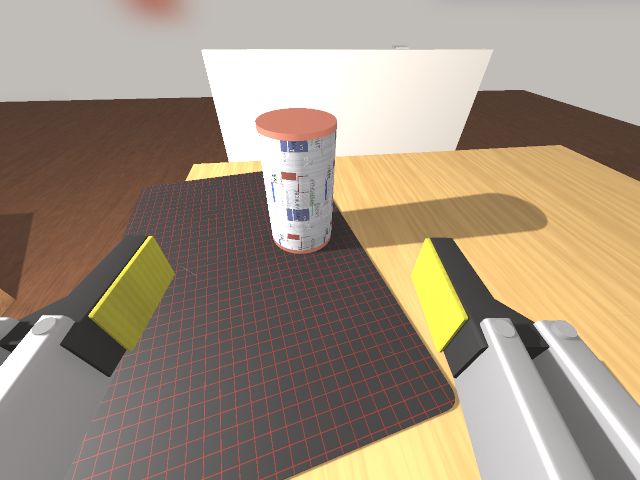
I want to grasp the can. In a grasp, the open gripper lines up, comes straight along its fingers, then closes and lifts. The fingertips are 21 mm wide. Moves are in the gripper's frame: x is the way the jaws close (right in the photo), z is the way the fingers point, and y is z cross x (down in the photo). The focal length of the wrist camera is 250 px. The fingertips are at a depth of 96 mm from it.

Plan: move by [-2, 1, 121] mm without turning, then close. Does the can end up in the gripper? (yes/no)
no
